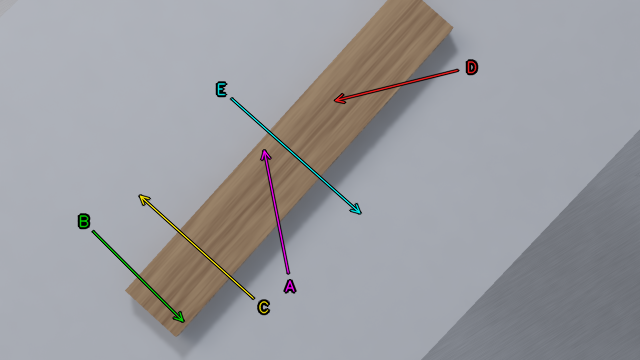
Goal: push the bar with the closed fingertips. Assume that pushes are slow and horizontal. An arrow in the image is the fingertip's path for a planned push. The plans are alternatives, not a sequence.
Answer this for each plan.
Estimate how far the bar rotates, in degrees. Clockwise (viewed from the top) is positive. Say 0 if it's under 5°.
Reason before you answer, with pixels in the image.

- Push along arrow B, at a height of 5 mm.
Center of mass: (291, 158)
Path: (93, 231) to (182, 320)
Looking along the push, its line passes 103 mm right of the center of mass.
Pushing on the right turns it counterclockwise.
Answer: -16

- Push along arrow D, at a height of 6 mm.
Center of mass: (291, 158)
Path: (457, 70) to (335, 100)
Looking along the push, its line passes 25 mm right of the center of mass.
Pushing on the right turns it counterclockwise.
Answer: -15
